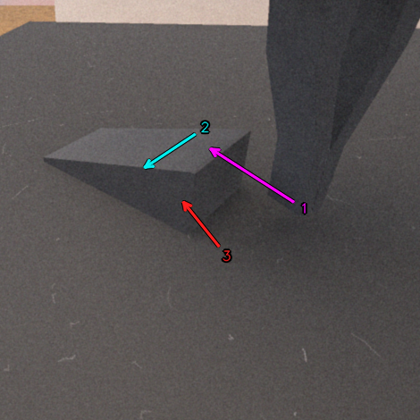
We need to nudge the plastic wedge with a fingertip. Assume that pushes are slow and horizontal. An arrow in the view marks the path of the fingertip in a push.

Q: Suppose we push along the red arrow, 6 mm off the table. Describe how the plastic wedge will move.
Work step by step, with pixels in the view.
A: The push goes from (218, 245) to (183, 202).
In the view, it goes mostly up.
The center of mass is at (156, 164). Projected to the push's height, it's at (155, 172).
The push's line passes through the center of mass.
Pushing up, through the center of mass, slides it with almost no turn.
Answer: It slides along with almost no turn.
